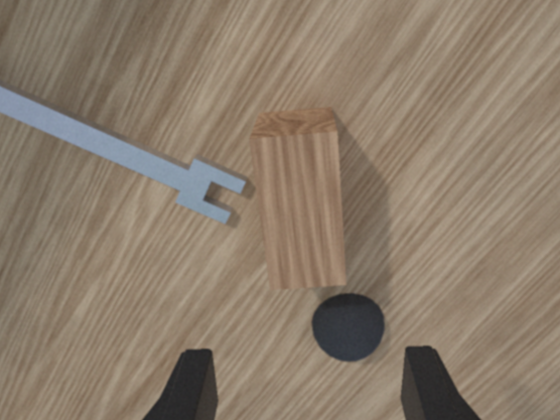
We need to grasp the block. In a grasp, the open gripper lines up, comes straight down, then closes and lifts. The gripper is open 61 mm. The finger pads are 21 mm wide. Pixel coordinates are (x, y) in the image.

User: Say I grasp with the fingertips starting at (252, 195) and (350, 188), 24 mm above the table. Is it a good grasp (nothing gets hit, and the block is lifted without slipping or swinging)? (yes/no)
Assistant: yes
